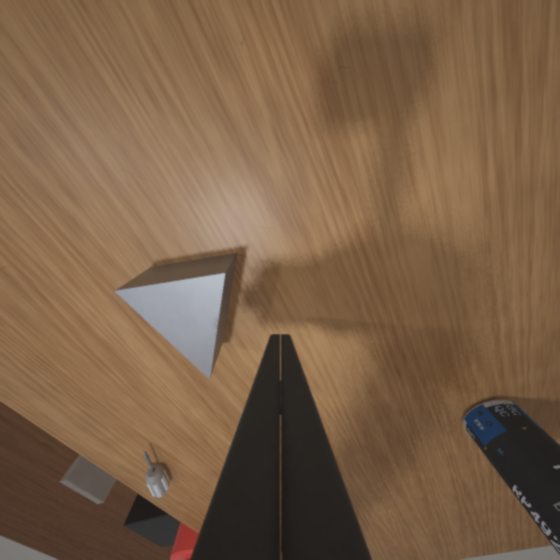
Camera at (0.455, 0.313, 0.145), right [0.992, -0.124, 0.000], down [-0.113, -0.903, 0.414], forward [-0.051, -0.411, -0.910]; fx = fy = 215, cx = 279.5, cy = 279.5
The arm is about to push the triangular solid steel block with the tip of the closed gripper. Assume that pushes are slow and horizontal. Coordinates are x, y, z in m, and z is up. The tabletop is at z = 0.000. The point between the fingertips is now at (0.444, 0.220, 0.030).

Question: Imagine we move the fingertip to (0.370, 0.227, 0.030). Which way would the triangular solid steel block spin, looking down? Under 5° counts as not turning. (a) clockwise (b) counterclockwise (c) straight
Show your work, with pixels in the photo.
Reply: The push goes from (280, 335) to (169, 339).
In the photo, it goes mostly left.
The center of mass is at (195, 303). Projected to the push's height, it's at (189, 313).
The push's line passes below the center of mass.
Pushing left, below the center of mass, turns it clockwise.
Answer: a

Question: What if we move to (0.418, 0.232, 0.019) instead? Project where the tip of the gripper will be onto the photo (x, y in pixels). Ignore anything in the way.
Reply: (241, 316)

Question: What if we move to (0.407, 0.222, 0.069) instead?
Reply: (209, 392)
